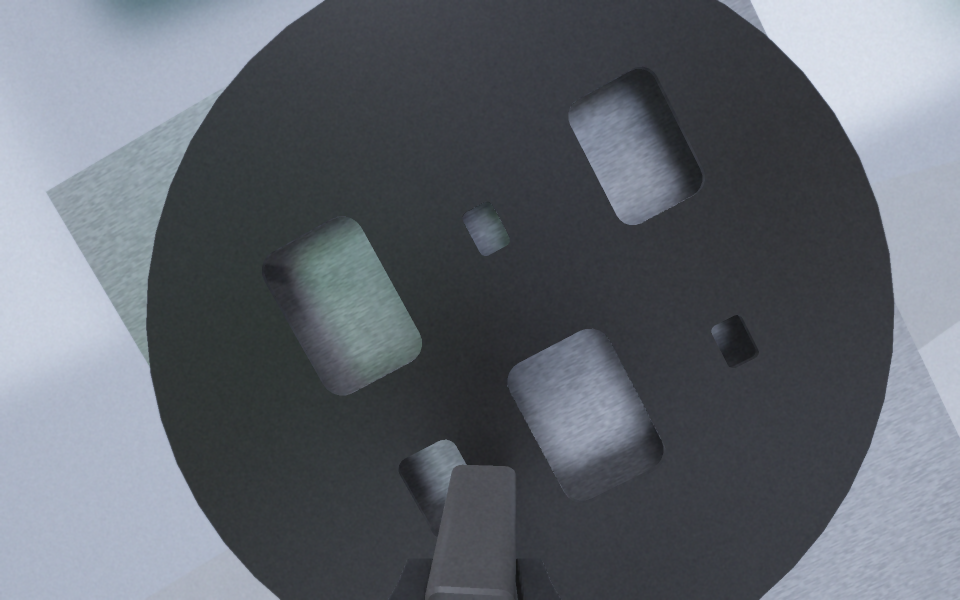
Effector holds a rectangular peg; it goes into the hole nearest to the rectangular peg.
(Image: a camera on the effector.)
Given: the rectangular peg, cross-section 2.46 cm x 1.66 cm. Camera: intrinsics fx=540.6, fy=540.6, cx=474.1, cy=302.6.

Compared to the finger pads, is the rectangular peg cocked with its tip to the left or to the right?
Right
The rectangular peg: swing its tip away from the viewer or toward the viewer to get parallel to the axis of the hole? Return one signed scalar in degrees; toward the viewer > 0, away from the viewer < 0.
-10
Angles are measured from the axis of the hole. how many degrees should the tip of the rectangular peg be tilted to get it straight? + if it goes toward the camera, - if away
-10°
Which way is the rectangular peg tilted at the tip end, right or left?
Right
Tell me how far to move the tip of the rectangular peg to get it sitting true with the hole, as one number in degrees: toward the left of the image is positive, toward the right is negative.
2°
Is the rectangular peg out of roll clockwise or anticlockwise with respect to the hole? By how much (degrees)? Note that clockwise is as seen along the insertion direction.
Clockwise, 28°
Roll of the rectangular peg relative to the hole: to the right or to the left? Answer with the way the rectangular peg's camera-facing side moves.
Right
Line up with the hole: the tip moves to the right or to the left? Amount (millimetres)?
Left, 11.1 mm
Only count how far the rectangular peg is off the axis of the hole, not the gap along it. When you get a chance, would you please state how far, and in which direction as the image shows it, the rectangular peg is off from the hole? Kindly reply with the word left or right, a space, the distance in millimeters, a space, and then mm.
right 11.1 mm
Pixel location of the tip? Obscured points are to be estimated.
[484, 505]
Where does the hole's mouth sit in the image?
[444, 489]
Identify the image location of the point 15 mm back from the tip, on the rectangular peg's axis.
[480, 545]
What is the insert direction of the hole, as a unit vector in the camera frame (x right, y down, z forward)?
[0.03, -0.09, 1.00]
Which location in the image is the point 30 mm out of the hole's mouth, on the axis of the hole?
[432, 548]
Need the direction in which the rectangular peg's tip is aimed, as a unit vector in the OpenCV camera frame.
[0.08, -0.26, 0.96]
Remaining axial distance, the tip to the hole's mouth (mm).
9.2 mm
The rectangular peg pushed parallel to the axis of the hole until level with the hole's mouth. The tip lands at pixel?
[484, 490]
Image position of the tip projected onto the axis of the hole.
[441, 505]
